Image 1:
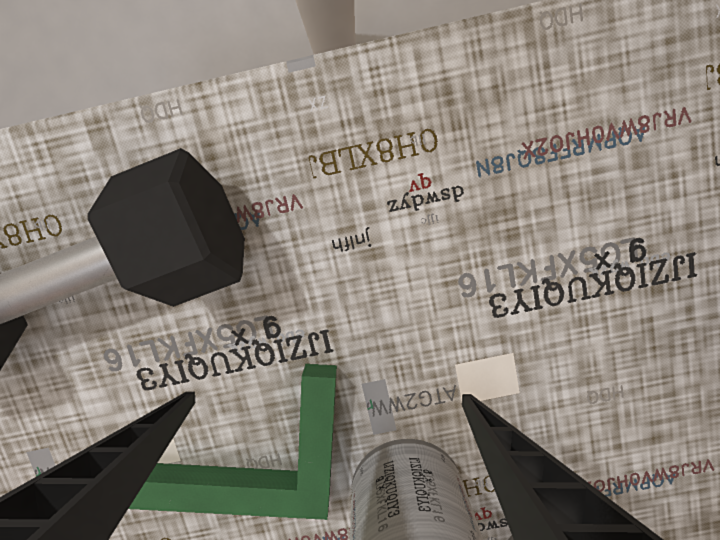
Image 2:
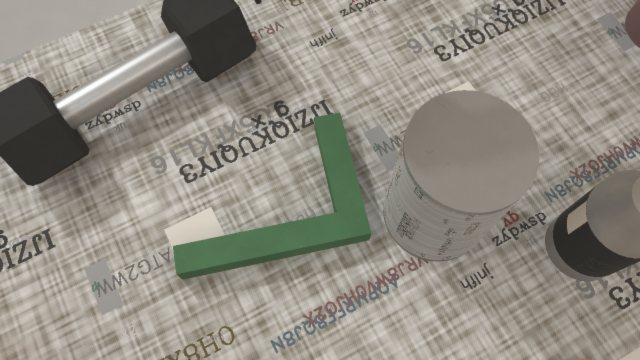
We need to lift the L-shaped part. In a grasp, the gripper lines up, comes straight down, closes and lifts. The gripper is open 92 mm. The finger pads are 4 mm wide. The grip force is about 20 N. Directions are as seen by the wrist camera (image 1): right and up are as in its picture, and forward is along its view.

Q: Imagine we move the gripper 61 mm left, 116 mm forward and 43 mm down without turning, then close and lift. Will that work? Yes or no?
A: No

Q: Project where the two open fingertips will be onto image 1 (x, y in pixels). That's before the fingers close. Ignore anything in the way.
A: (172, 408) and (319, 409)
